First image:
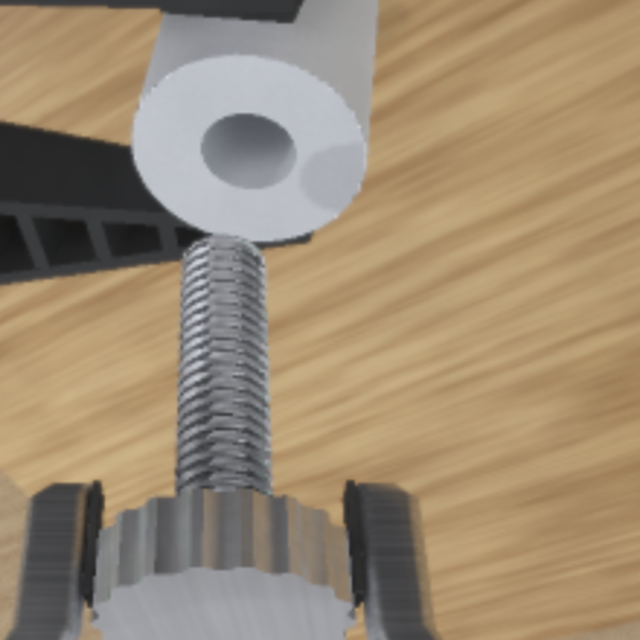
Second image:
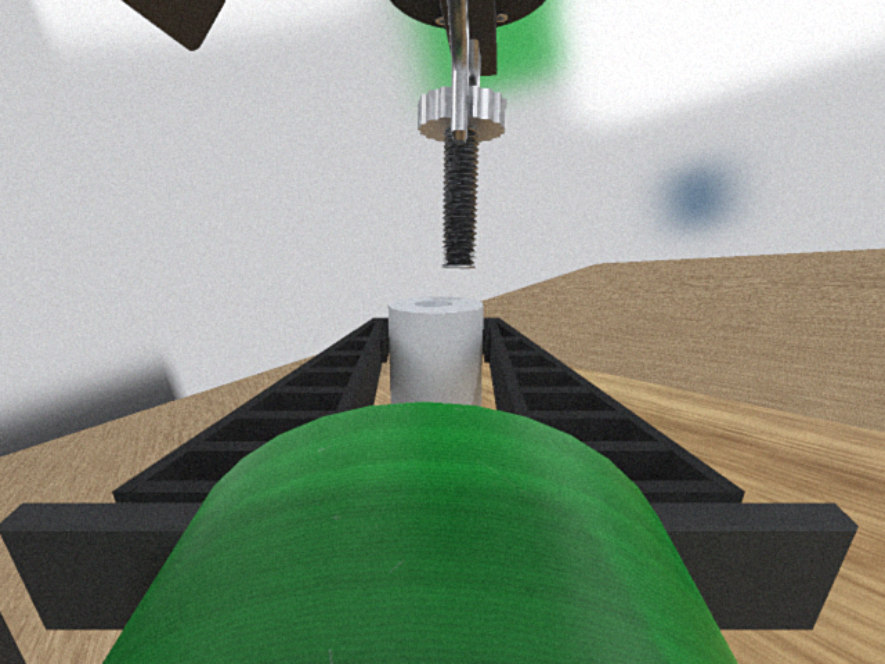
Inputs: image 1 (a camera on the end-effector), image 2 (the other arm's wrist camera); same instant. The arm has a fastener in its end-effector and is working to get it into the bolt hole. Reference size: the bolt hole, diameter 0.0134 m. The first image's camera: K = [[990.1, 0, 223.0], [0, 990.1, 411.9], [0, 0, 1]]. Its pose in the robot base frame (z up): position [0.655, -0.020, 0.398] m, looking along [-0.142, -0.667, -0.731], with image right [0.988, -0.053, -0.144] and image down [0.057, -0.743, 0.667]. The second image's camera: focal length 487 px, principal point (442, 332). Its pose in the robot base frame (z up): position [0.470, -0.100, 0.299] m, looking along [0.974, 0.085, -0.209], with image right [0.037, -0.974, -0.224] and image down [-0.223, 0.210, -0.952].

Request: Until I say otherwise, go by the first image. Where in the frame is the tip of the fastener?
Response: (223, 262)

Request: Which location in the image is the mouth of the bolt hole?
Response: (248, 152)

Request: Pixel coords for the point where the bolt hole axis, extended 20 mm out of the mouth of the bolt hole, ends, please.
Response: (230, 257)

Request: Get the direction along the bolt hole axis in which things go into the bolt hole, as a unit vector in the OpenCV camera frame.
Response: [0.13, -0.82, 0.56]

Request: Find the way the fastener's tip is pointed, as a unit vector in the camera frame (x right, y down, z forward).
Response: [0.00, -0.82, 0.57]

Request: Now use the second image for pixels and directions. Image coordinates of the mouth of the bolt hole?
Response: (433, 303)

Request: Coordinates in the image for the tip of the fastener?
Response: (458, 268)

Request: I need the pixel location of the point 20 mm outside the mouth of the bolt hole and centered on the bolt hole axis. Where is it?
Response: (433, 245)

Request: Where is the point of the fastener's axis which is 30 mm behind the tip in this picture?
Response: (460, 176)

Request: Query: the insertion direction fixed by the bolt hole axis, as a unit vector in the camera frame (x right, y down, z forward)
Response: [0.00, 0.97, 0.23]

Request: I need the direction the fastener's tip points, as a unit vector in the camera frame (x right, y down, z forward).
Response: [-0.02, 1.00, 0.10]

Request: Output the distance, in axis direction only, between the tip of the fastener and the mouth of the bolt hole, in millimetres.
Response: 12.6 mm

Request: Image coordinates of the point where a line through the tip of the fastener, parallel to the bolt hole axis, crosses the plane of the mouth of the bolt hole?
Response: (458, 305)

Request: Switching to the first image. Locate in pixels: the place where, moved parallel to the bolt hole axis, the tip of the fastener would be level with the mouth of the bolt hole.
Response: (234, 199)

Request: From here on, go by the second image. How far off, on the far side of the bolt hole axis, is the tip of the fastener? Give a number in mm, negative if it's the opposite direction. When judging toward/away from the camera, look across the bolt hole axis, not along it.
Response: -2.9

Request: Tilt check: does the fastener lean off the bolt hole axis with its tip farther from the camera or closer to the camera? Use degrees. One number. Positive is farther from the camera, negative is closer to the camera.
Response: -7

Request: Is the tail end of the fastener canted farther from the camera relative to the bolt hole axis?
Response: yes

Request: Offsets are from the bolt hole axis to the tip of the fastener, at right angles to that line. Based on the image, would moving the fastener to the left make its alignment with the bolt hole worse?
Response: No

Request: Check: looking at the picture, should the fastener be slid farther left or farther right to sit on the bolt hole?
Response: Farther left

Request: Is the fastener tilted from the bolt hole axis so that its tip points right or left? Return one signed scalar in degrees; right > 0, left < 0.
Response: -1

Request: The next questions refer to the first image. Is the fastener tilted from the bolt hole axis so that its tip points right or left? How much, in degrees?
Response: left, 7°

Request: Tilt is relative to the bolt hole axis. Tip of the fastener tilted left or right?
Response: Left
